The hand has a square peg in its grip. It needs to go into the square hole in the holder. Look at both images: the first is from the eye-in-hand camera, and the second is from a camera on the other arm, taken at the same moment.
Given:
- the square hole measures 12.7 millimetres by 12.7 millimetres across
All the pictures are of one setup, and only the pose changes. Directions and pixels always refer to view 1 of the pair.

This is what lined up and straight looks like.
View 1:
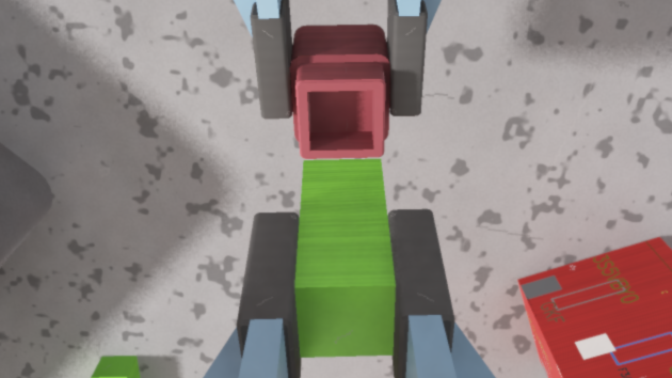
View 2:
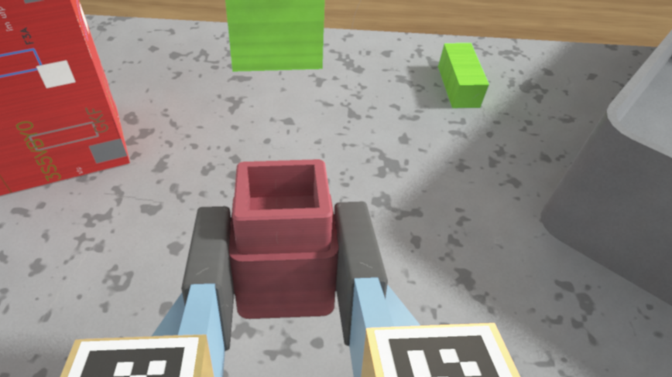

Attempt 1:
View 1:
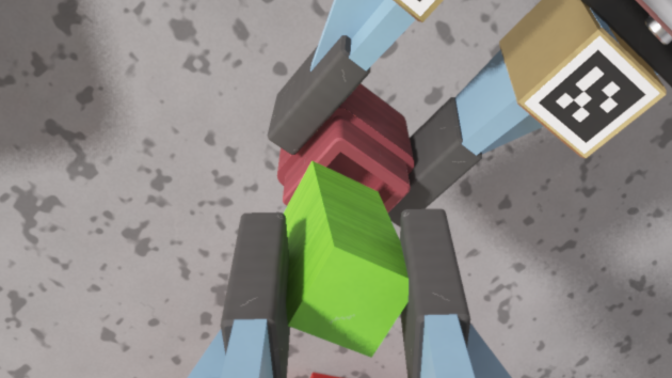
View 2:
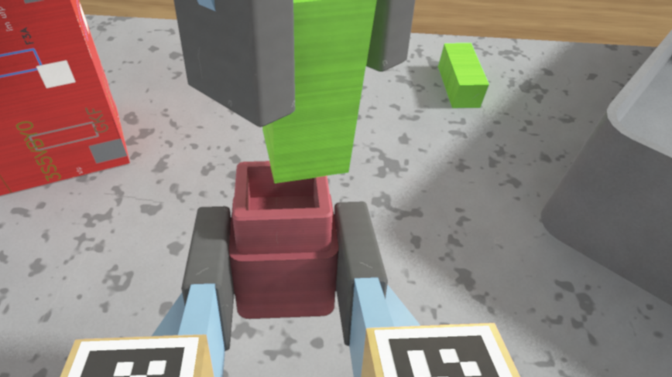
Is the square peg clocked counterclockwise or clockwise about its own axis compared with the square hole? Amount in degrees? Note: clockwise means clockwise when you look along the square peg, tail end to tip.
Counterclockwise, 9 degrees
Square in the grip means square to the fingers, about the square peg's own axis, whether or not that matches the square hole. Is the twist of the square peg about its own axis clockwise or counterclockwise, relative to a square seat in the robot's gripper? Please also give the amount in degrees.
Clockwise, 30 degrees
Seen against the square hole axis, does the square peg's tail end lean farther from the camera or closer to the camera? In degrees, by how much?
Closer, 10 degrees
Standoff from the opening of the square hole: 7.4 mm

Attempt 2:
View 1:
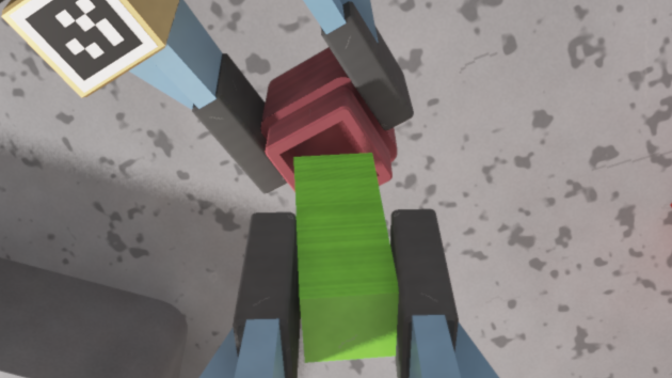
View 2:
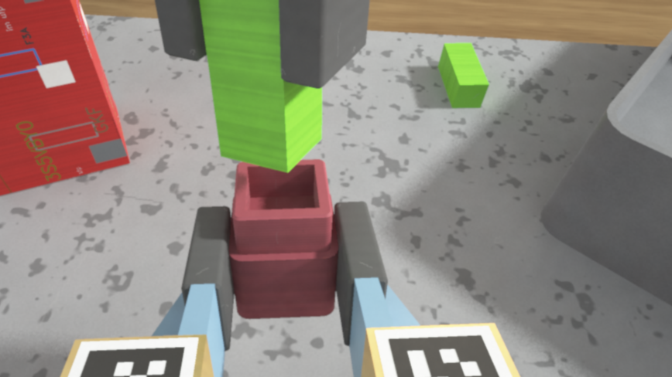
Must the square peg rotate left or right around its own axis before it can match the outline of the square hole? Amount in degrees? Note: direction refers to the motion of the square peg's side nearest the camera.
Left, 30 degrees
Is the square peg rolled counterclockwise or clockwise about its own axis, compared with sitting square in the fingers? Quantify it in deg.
0 degrees
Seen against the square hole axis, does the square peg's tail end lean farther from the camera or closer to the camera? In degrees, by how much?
Farther, 4 degrees
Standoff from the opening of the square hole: 8.9 mm

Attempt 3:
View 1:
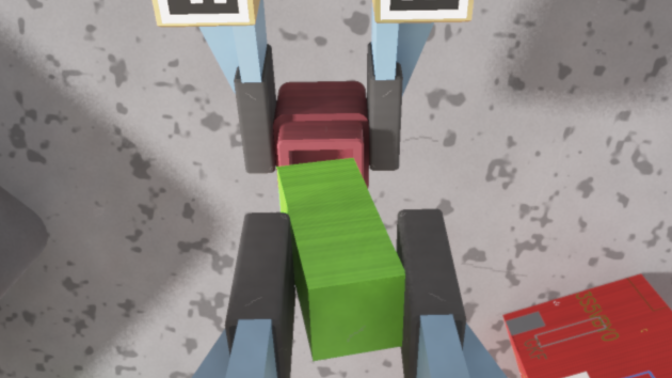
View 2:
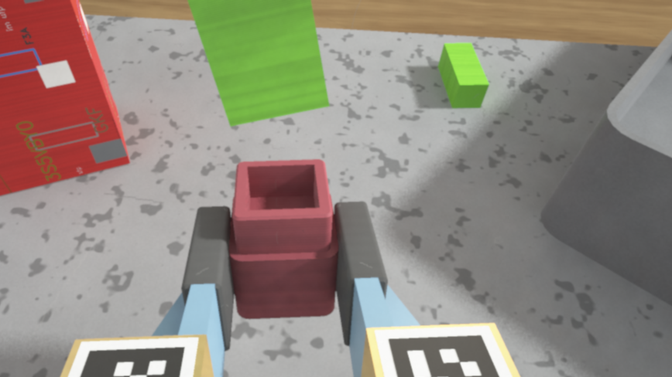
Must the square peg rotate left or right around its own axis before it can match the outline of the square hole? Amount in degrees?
0 degrees
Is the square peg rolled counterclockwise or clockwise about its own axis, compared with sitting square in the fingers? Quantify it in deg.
0 degrees
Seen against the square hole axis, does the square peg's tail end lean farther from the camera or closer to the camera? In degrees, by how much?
Closer, 1 degree
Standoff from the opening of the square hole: 24.0 mm

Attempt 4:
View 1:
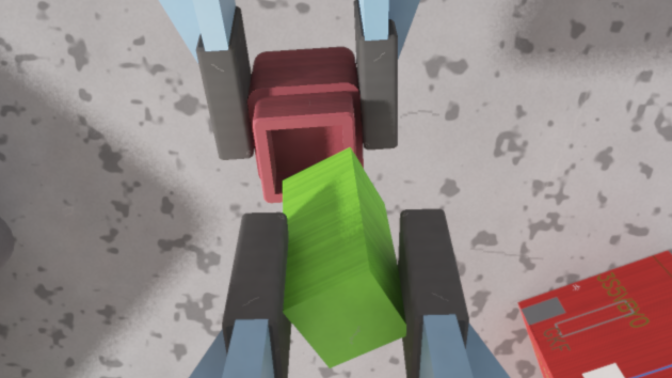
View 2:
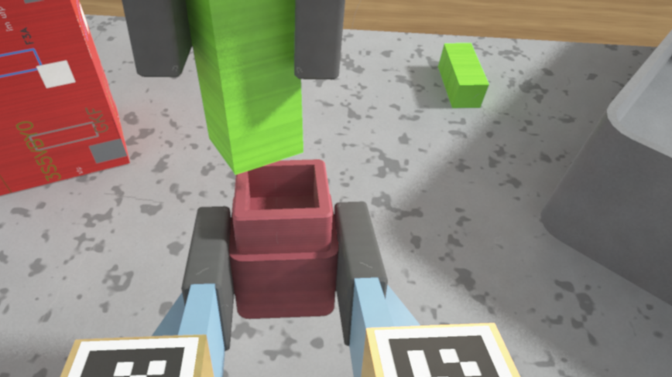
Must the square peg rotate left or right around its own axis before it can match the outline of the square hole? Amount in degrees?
Right, 25 degrees
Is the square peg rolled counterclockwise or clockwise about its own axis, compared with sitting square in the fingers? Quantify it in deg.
Counterclockwise, 27 degrees
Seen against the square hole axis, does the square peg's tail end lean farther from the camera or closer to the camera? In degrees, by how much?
0 degrees
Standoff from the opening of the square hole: 7.7 mm

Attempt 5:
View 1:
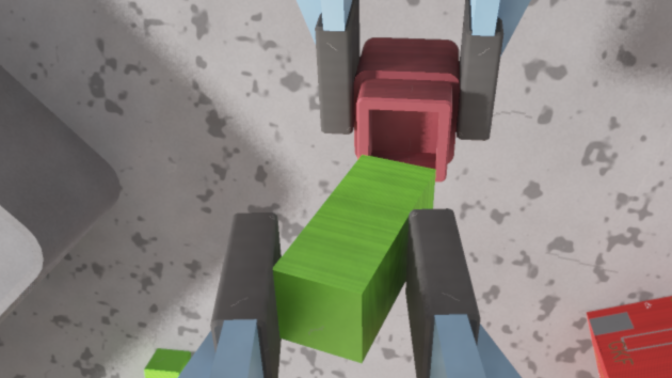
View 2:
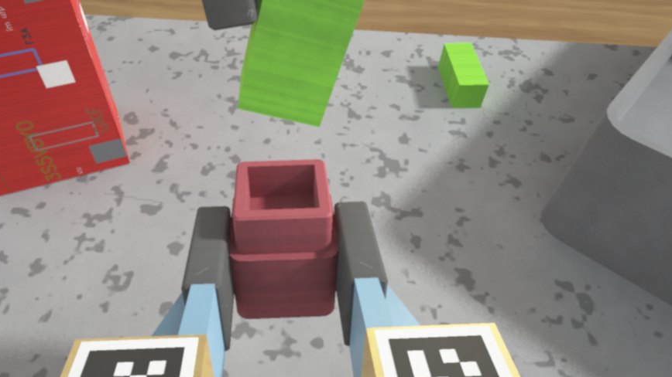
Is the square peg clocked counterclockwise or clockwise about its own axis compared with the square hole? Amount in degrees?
0 degrees
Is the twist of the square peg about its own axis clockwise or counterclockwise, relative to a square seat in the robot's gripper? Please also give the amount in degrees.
0 degrees
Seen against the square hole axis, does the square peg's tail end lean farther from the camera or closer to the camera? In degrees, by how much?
Farther, 1 degree
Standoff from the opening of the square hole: 17.4 mm
